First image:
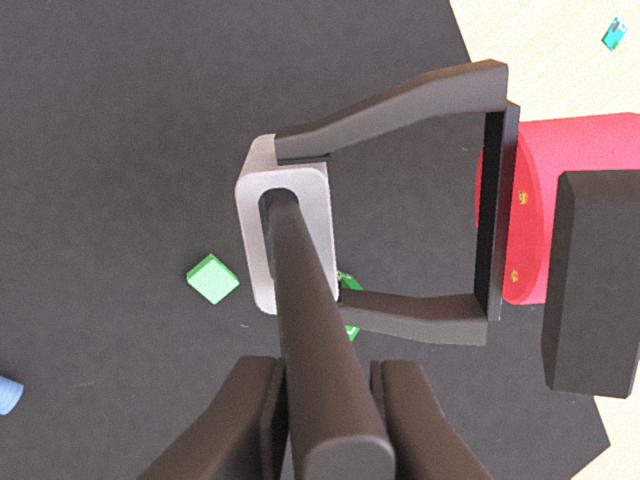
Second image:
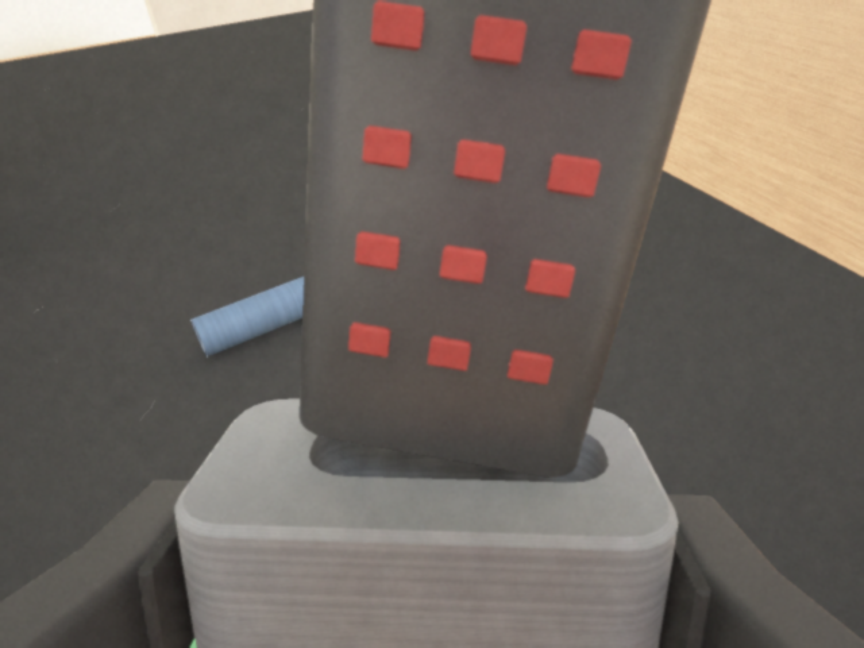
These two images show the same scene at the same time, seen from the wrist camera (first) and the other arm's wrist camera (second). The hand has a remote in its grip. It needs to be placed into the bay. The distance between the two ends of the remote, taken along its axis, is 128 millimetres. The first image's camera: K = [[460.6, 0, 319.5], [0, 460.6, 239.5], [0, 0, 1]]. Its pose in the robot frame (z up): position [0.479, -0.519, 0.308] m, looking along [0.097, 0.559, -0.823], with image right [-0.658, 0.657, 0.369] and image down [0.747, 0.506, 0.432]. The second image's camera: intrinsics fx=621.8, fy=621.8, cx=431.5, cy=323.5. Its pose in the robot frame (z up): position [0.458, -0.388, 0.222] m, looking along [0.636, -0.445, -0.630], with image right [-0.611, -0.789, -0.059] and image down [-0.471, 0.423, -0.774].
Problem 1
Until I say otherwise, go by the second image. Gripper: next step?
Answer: Swing the remote's tail end 7 degrees to the left and 7 degrees further from the camera, pivoting on its tip. Twist it 4 degrees anticlockwise, as seen from its tail end. Shift the remote 2.9 mm to the right. Then push it straight in.
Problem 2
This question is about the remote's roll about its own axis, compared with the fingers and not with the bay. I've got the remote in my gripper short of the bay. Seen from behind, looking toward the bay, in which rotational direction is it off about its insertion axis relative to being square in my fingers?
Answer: Counter-clockwise
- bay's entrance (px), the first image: (283, 238)
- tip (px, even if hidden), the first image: (286, 248)
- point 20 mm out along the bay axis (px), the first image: (281, 263)
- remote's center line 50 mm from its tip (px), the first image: (298, 305)
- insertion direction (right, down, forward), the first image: [-0.03, -0.45, 0.89]
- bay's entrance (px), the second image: (457, 449)
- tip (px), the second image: (437, 432)
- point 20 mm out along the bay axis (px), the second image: (459, 323)
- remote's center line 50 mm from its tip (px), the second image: (495, 68)
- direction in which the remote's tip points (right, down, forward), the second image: [-0.12, 0.89, 0.45]
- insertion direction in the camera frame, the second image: [0.00, 0.94, 0.33]
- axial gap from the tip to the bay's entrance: 3.3 mm
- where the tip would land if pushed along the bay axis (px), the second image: (437, 452)
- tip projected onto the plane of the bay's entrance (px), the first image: (287, 245)
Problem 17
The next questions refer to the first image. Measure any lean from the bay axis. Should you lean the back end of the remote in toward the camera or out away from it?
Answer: away
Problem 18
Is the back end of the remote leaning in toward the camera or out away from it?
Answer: toward
